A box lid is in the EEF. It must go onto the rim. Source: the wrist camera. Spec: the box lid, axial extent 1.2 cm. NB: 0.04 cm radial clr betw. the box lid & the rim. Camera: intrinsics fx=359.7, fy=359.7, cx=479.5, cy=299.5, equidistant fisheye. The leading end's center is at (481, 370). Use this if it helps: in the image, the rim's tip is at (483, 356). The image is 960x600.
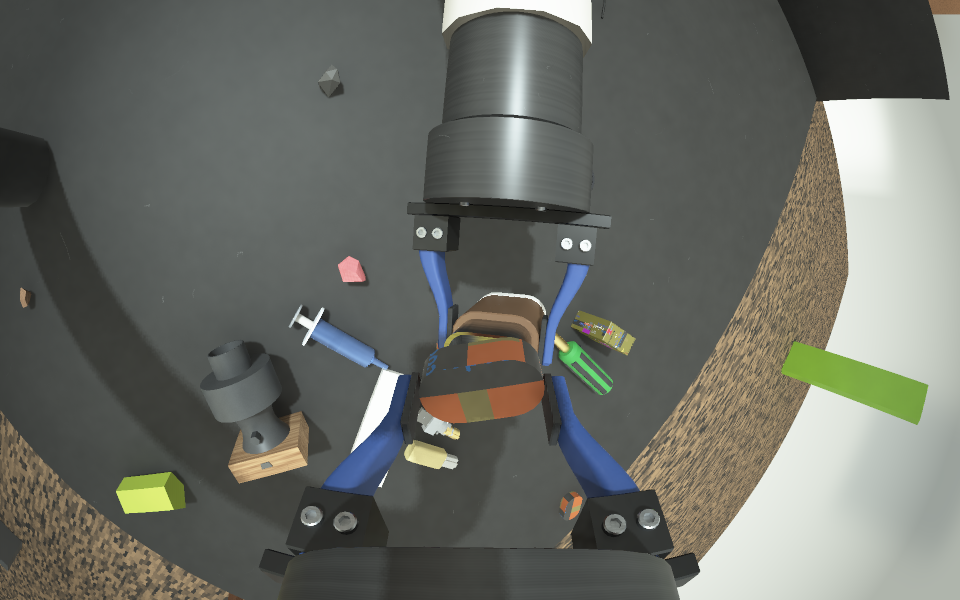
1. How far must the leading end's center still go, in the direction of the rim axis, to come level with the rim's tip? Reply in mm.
24.8 mm
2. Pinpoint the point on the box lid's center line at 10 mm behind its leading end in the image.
(481, 389)
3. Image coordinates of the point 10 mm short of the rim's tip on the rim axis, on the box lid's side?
(477, 365)
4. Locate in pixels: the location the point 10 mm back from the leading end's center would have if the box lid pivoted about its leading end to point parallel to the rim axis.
(474, 381)
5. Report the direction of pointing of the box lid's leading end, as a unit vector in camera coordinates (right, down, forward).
[0.01, -0.48, 0.88]
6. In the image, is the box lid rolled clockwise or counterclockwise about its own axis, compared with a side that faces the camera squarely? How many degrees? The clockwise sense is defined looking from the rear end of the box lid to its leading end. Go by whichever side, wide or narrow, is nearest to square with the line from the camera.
Counterclockwise, 12°
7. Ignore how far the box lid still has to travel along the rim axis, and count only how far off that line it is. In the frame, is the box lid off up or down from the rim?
up
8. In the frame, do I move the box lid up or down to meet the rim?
down
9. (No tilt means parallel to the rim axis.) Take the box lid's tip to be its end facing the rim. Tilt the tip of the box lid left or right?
Right
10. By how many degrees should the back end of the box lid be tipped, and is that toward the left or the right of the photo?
13°, toward the left.
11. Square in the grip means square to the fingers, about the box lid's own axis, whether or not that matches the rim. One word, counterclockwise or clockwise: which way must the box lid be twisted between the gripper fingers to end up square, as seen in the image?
clockwise
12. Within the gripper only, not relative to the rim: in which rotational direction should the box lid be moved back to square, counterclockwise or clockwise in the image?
Clockwise
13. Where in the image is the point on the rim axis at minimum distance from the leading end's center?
(467, 380)
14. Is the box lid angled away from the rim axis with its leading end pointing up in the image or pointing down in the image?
Up
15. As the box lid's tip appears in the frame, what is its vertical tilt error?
Tip tilted up
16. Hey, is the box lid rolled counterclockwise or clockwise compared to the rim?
Counterclockwise
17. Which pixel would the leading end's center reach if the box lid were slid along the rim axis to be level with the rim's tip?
(495, 347)
